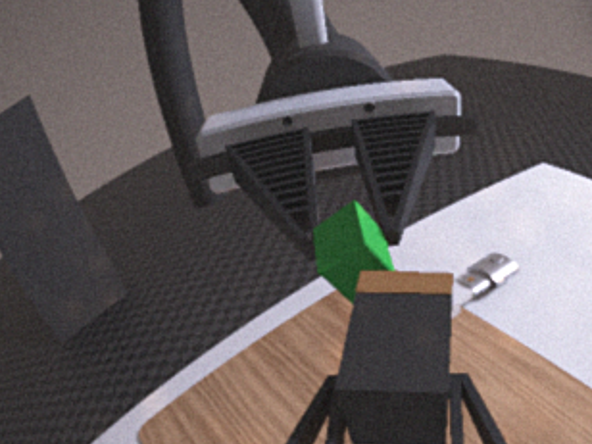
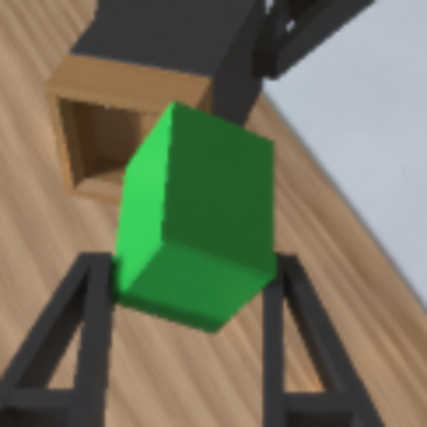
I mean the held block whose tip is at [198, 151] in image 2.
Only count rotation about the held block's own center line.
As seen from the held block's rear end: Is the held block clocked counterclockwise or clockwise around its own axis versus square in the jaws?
clockwise
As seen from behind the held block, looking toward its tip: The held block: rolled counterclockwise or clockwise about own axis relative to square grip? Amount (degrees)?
30° clockwise
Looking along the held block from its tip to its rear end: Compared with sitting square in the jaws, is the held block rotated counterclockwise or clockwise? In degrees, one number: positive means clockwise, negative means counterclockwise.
-30
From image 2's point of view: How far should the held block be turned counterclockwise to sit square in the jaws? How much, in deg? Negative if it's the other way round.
30
